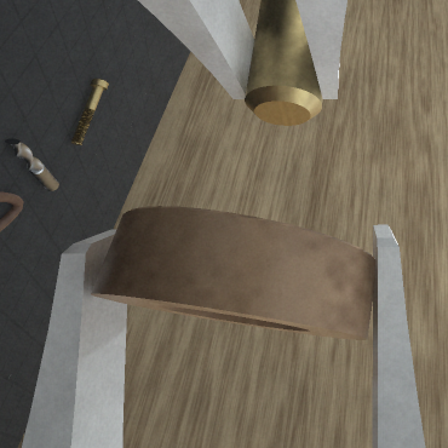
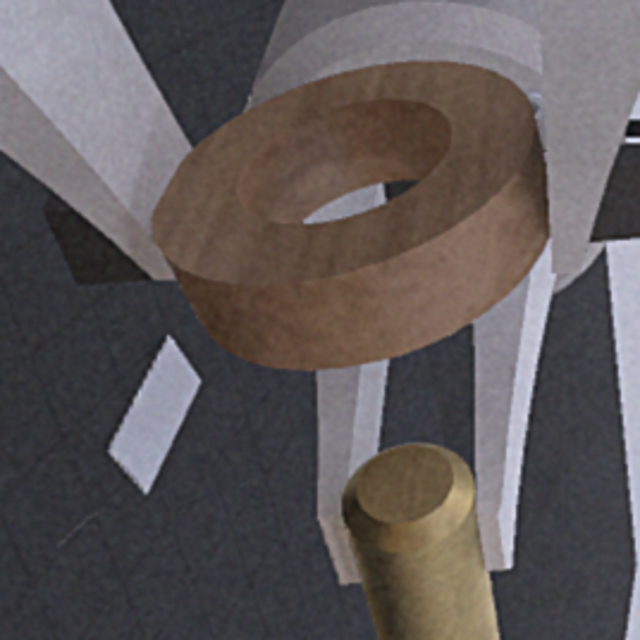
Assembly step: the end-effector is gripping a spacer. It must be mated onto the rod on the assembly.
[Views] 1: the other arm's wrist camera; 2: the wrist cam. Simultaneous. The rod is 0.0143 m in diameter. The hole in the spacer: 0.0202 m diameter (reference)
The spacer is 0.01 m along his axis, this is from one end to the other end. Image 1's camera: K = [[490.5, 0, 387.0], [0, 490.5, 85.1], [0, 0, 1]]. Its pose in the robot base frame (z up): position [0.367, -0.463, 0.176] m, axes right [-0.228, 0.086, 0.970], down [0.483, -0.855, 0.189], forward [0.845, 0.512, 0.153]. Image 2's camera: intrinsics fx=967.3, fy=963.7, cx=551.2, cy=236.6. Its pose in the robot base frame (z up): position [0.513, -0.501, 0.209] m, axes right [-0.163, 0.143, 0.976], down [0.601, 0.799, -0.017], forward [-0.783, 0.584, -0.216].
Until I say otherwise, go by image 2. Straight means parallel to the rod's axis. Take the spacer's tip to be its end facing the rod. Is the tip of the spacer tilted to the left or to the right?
The tip is tilted to the right.
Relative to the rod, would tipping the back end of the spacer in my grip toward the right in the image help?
Yes
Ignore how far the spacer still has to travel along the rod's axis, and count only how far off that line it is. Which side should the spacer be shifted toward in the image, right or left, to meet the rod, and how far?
Left, 2 mm
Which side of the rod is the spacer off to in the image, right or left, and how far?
Right, 2 mm
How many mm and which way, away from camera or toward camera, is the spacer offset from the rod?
9 mm away from the camera.
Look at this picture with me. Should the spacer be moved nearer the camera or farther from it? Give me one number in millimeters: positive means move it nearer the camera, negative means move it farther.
+9 mm
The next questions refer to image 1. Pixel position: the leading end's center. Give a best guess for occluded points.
(254, 244)
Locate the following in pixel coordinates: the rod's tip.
(282, 114)
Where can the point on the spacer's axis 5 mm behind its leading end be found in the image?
(245, 281)
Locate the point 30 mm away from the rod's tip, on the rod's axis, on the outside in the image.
(262, 287)
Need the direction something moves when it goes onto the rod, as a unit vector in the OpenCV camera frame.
[0.00, -0.87, 0.50]
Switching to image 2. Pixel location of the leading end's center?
(376, 239)
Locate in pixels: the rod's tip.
(405, 482)
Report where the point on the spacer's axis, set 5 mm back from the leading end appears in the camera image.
(360, 198)
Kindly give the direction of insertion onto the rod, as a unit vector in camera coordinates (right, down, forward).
[0.06, 0.80, 0.60]
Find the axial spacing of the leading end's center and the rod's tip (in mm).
25 mm
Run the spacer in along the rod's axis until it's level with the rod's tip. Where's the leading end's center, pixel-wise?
(413, 417)
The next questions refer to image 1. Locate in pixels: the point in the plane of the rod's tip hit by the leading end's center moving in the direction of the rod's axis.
(274, 89)
